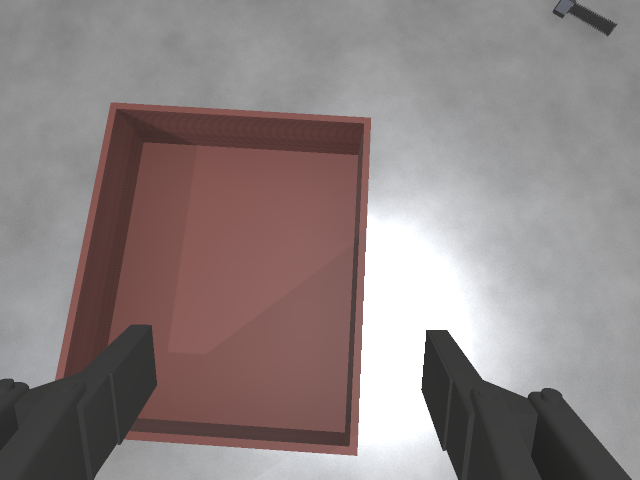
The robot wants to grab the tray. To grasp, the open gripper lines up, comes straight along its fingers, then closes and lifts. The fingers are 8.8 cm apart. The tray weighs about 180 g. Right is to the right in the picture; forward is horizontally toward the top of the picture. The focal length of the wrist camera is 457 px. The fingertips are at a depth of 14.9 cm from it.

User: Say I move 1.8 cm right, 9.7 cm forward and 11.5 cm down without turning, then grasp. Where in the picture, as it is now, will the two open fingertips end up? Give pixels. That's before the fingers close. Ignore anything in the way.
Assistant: [262, 195] and [403, 197]

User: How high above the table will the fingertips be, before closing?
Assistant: 2.1 cm

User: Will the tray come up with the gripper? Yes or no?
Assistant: Yes
